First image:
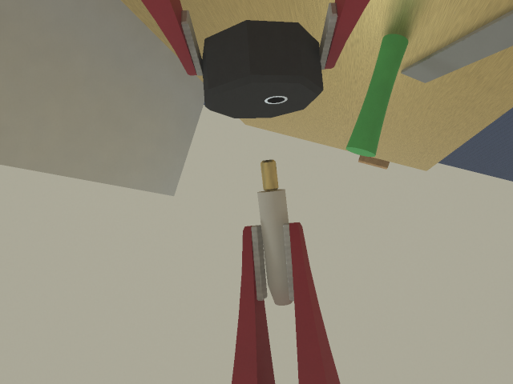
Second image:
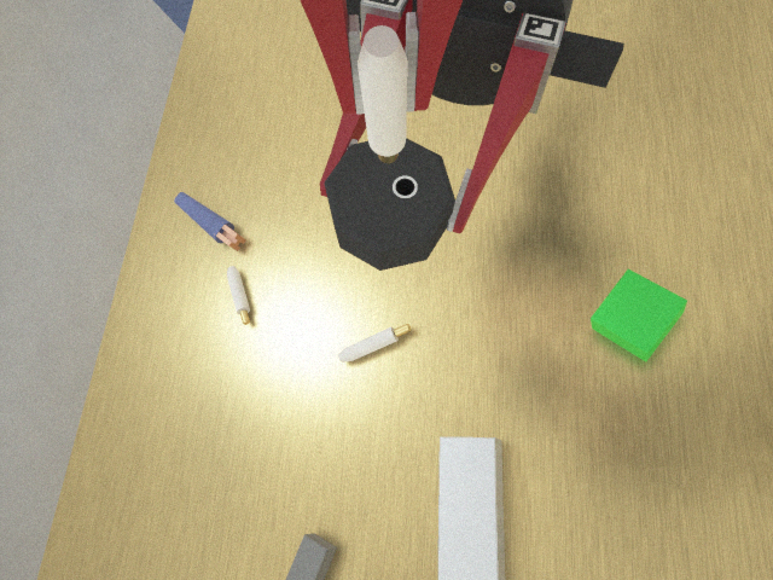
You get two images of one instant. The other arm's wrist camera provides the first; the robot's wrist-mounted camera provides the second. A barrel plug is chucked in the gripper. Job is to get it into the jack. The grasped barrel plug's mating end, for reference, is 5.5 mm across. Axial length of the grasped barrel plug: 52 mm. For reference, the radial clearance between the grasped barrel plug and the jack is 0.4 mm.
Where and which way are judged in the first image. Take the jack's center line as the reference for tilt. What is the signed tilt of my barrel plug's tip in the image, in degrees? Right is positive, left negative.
-2°
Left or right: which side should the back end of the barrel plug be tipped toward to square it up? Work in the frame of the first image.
Left
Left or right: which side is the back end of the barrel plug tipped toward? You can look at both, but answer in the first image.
Right
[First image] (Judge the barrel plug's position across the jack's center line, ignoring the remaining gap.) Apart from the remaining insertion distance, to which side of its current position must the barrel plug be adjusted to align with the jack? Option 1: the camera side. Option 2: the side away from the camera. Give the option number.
1
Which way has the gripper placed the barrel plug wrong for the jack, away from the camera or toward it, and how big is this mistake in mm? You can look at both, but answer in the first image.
Away from the camera, 2.4 mm.
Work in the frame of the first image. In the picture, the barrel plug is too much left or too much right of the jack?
Too much left
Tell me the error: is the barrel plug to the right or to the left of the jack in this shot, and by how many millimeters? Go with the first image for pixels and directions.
To the left, 4.6 millimeters
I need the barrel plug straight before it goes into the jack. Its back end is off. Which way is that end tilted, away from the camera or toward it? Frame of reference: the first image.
Away from the camera.
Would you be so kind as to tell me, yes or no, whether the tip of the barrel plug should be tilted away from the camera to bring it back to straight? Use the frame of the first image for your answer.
Yes
